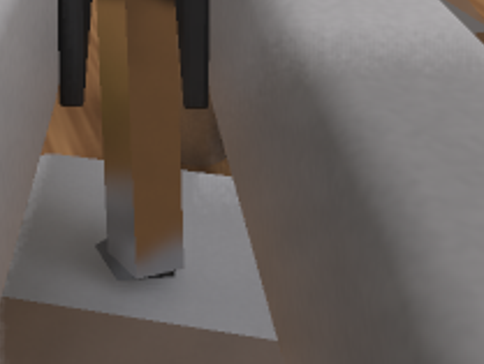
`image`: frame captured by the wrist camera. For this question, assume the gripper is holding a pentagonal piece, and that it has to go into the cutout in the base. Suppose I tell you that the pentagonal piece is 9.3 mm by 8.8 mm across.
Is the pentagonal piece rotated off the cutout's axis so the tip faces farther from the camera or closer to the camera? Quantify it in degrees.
0 degrees

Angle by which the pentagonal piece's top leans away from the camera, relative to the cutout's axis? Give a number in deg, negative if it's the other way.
0

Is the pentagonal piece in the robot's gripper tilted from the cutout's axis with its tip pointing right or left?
Right

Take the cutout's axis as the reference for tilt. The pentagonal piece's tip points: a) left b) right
b

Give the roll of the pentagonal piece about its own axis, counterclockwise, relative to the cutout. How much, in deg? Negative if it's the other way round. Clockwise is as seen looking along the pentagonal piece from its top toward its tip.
10

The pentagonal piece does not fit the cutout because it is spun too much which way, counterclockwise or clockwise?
counterclockwise

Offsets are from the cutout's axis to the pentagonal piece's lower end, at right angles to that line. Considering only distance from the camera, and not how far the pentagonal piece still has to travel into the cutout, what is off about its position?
It is too close to the camera

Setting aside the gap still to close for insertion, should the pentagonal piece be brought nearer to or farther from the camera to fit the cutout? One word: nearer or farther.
farther

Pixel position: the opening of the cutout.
[140, 252]

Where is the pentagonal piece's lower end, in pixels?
[149, 253]

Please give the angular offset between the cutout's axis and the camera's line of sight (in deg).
53 degrees

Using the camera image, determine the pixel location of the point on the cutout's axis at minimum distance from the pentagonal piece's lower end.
[140, 238]

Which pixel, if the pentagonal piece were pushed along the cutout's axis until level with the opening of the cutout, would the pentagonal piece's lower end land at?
[149, 268]
